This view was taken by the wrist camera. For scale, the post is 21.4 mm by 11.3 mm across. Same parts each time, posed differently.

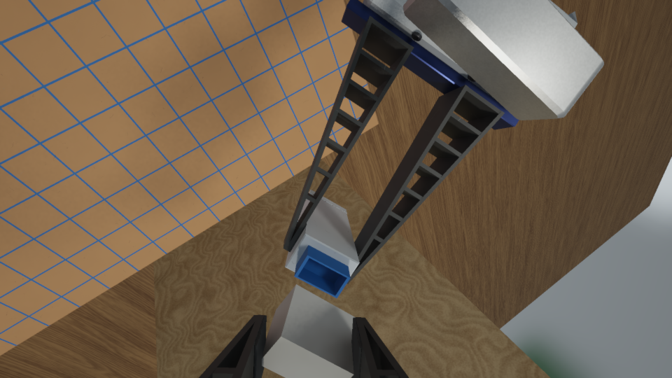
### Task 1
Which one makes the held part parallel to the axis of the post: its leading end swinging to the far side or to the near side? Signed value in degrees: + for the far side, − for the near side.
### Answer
12

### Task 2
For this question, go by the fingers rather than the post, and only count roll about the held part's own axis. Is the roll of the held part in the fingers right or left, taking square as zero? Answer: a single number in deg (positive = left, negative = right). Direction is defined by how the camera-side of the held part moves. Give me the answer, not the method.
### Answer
-29

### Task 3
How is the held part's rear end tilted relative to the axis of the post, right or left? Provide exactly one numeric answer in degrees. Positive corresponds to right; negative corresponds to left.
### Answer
-7

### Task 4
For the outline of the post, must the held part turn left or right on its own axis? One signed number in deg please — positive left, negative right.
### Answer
2

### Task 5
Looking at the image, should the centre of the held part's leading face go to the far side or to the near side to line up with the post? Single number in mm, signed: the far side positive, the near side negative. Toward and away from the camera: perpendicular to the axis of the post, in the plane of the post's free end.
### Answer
-0.1

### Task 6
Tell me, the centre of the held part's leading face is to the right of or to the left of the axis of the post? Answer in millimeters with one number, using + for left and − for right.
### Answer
2.5

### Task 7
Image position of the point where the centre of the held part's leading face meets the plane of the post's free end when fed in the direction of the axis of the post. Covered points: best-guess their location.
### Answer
(316, 277)

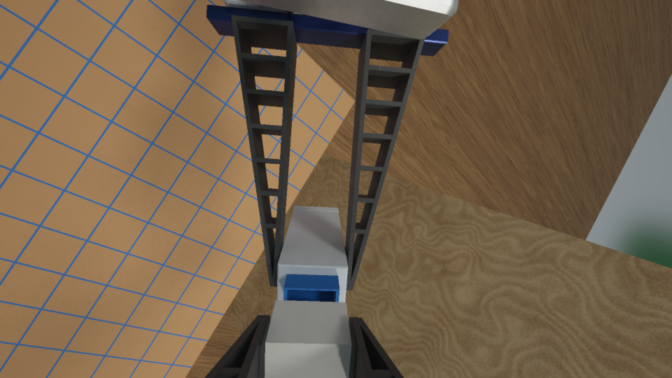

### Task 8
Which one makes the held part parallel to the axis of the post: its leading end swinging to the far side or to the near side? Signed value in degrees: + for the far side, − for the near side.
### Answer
0

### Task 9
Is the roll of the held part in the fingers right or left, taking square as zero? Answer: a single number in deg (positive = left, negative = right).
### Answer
0

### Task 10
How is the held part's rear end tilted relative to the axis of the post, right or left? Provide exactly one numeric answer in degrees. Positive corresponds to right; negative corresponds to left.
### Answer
0

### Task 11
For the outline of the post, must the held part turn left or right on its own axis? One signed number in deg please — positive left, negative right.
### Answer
0

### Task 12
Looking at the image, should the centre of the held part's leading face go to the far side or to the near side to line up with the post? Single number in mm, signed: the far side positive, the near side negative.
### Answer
0.0

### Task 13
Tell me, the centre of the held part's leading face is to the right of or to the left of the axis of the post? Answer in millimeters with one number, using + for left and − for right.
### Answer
0.0

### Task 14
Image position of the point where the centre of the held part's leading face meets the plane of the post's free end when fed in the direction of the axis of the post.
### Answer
(311, 301)

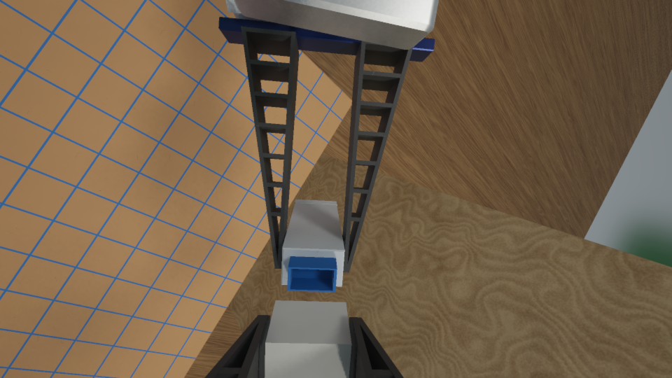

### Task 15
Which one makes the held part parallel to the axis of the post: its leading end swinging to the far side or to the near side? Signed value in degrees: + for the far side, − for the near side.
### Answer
0

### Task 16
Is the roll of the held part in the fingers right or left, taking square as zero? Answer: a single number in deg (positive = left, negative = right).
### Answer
0

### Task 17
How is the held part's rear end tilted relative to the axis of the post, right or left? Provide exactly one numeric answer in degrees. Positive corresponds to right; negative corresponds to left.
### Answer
0

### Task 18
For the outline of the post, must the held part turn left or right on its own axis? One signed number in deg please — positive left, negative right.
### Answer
0

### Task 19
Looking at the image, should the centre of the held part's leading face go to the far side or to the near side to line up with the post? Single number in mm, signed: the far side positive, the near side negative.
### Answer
0.0

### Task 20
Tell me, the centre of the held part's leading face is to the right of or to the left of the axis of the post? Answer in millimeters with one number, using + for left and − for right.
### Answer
0.0

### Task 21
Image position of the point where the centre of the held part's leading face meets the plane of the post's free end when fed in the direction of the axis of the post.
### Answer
(312, 279)

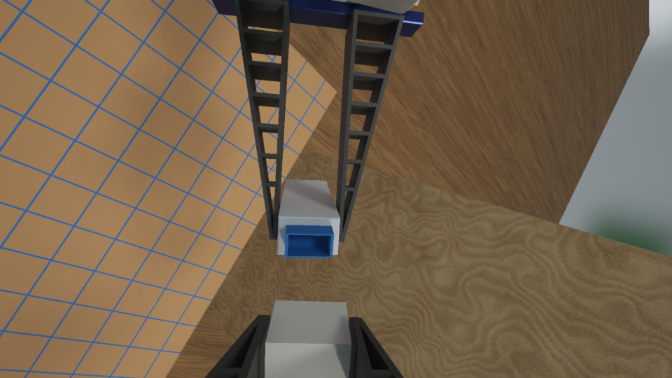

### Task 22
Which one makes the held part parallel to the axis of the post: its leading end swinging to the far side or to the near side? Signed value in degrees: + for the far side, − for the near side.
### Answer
0

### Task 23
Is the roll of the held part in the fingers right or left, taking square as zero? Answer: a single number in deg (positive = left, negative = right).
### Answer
0

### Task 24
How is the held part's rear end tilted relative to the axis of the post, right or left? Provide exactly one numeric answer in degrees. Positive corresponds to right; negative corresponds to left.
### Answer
-4

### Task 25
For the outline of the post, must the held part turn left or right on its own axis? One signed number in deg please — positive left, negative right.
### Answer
0

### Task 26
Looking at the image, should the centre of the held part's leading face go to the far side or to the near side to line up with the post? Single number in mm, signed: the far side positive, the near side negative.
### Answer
-13.8

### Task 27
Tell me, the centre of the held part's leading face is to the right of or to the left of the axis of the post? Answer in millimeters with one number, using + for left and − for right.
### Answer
1.4

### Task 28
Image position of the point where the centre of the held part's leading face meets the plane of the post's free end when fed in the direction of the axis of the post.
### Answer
(307, 274)

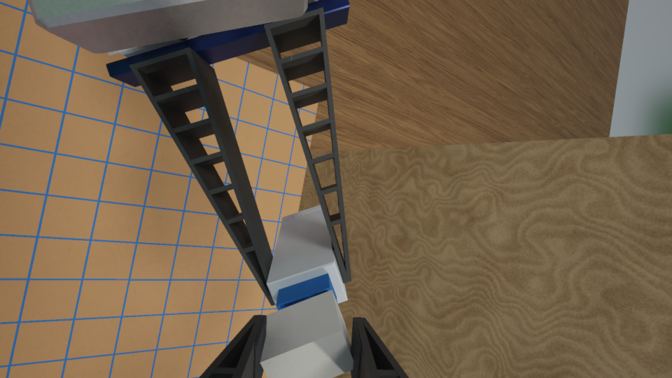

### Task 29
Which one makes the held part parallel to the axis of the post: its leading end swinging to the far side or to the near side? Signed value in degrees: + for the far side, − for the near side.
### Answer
1

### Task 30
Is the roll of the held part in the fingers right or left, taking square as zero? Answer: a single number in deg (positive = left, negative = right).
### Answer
22

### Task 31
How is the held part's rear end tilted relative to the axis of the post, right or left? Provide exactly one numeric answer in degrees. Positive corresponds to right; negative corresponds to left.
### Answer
3

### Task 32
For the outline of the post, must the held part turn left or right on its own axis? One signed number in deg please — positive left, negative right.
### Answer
-1

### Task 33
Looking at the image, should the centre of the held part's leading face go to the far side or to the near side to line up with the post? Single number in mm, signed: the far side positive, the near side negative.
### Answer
1.8

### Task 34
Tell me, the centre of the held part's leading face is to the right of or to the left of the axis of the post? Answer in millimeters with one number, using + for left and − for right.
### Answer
0.6

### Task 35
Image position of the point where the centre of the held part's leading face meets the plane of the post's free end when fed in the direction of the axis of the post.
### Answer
(306, 304)

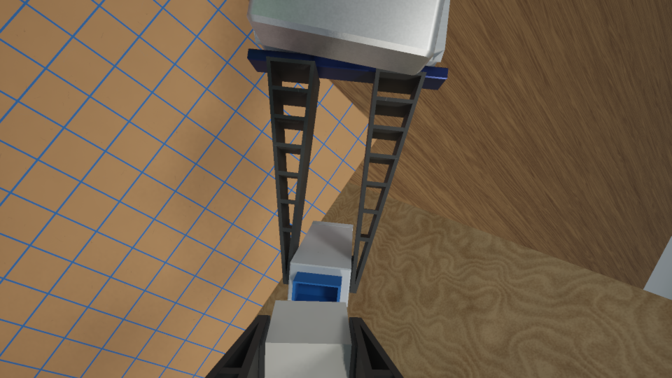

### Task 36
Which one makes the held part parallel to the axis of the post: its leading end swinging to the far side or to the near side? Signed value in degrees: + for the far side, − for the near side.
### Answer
4

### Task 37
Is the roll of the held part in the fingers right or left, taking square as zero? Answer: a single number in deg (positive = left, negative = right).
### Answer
0

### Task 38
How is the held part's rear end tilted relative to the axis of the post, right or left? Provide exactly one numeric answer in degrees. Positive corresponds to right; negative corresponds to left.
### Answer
7

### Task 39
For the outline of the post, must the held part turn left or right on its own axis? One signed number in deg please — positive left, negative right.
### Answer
-1

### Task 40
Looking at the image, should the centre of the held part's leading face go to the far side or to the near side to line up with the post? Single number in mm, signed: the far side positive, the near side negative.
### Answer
5.0

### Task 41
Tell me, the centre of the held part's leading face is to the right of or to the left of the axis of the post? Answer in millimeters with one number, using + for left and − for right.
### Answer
-0.1

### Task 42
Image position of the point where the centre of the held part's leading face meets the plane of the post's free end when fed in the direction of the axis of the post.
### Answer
(318, 285)

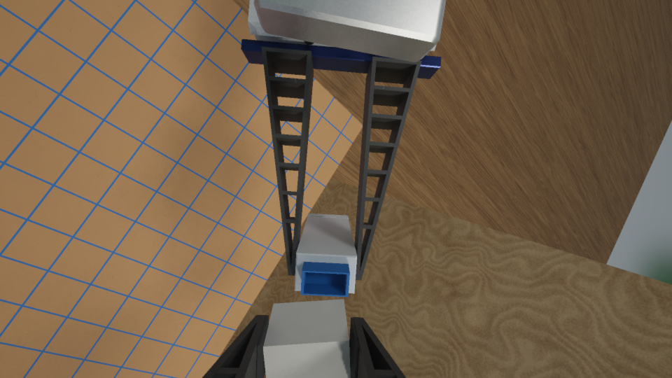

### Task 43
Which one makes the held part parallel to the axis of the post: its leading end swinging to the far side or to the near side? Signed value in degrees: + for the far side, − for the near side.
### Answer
5

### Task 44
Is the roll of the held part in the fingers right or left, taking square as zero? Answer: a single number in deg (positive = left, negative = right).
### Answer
6

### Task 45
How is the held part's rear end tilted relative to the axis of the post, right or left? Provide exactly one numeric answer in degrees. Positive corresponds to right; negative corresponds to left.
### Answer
2

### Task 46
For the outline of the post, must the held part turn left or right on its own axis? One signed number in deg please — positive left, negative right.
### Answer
-6

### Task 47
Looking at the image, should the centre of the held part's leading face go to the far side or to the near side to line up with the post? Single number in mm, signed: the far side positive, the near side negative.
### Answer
0.0

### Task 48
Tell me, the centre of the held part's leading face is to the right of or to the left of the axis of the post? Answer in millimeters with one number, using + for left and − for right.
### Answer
4.9

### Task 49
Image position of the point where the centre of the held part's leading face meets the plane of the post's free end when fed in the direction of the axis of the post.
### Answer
(314, 283)

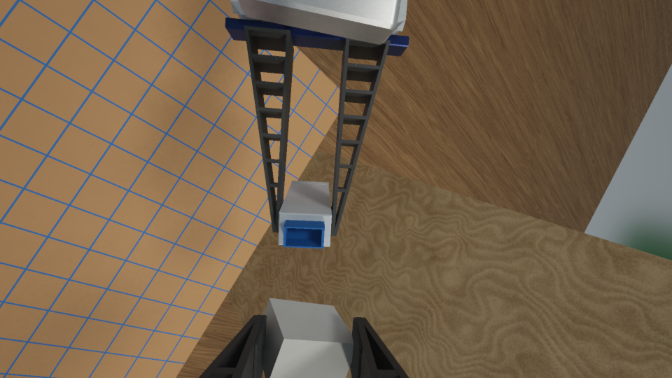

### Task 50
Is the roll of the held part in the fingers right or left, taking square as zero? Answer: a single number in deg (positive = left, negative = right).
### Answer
-17

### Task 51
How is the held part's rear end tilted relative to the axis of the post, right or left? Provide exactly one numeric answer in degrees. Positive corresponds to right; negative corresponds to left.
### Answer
20

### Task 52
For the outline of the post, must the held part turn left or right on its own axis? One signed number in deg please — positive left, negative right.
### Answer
18

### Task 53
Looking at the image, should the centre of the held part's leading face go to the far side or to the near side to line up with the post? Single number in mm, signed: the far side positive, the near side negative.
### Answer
-7.4

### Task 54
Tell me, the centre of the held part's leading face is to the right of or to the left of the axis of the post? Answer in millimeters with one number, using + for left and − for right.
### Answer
-1.1

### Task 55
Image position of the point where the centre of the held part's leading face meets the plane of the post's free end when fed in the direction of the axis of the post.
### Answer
(304, 251)
